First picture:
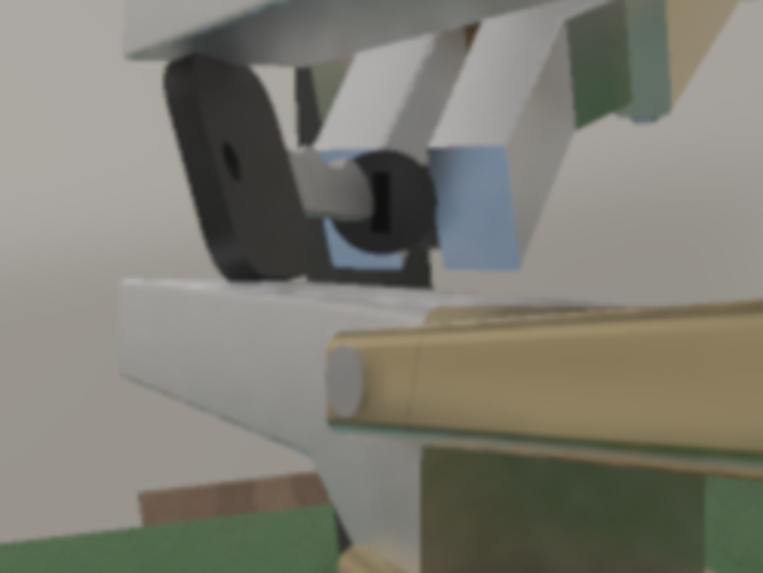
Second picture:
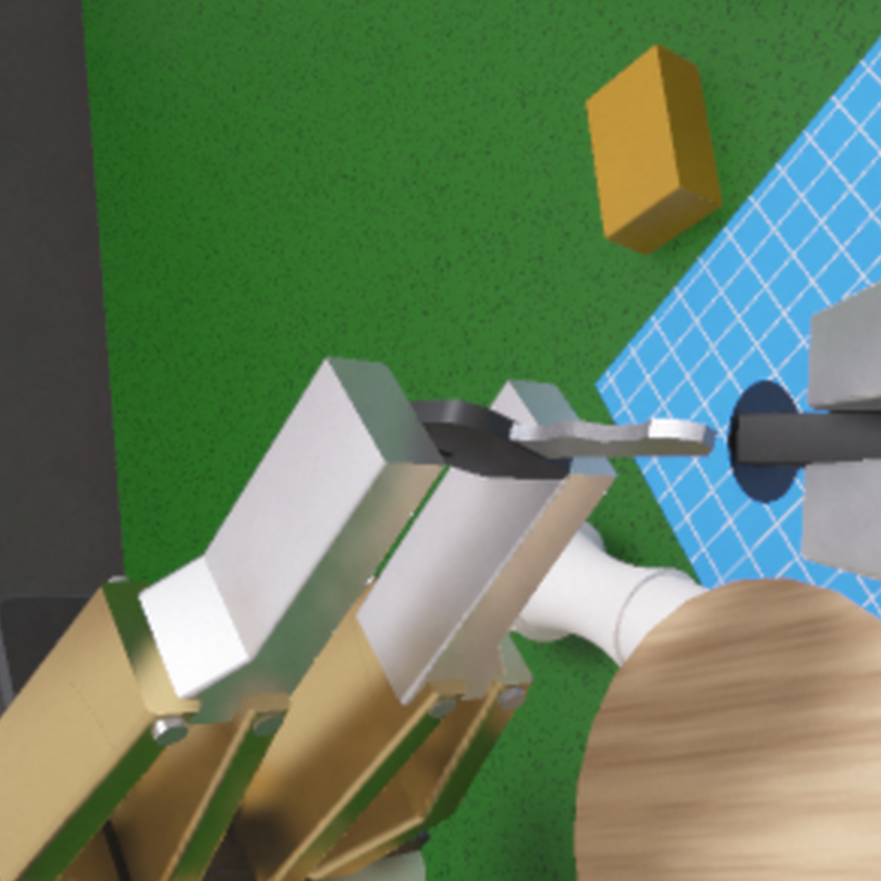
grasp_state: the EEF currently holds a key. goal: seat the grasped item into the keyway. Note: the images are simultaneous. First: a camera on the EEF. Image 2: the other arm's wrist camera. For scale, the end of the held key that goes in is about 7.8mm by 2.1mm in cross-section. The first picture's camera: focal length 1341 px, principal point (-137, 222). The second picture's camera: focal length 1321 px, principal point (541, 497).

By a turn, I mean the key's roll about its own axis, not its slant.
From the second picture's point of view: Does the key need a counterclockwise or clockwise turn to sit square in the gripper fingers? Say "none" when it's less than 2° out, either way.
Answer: Counterclockwise
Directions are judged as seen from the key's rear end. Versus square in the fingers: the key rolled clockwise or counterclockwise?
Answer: Counterclockwise
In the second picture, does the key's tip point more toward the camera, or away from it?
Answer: Toward
